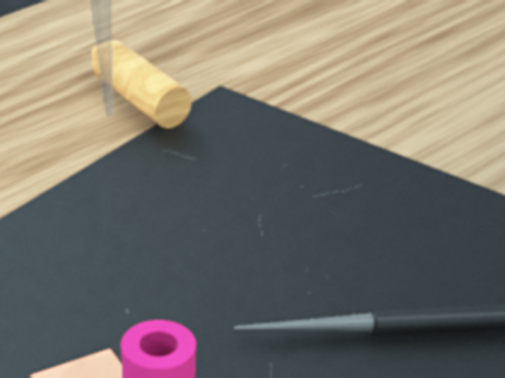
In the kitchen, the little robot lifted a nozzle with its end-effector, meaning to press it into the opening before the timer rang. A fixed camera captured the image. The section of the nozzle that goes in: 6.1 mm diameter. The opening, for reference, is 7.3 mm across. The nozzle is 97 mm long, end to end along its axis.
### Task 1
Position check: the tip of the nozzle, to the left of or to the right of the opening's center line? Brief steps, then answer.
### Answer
Tip at (108, 114), opening at (158, 343)
Gap along the axis ≈ 42.6 mm
Pushed straight in, it lands at (115, 311)
Its miss has a component of 42.7 px to the left
Scale that way ≈ 5.26 px/mm
Offset = 42.7 / 5.26 = 8.1 mm
So: Left
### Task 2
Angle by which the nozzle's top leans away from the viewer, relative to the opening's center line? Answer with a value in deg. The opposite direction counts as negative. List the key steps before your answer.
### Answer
Tip at (108, 114)
20 mm back along its center line: (101, 2)
If it were straight, that would be at (105, 0)
The difference has a component of 1.2 px toward the viewer
At about 2.72 px/mm, that's 1.2 / 2.72 = 0.4 mm
Its top leans asin(0.4 / 20) = 1° that way, so its tip points away from the viewer
So: -1
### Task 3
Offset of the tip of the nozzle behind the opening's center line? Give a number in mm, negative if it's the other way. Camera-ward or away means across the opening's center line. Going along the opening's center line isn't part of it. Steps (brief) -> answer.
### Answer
Tip at (108, 114), opening at (158, 343)
Gap along the axis ≈ 42.6 mm
Pushed straight in, it lands at (115, 311)
Its miss has a component of 33.5 px away from the viewer
Scale that way ≈ 3.36 px/mm
Offset = 33.5 / 3.36 = 10.0 mm
So: 10.0
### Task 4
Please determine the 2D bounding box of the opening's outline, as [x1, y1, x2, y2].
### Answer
[139, 331, 178, 356]
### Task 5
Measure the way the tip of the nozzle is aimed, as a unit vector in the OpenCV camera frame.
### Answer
[0.06, 0.73, 0.68]
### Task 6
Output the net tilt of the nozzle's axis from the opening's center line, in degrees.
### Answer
2 degrees
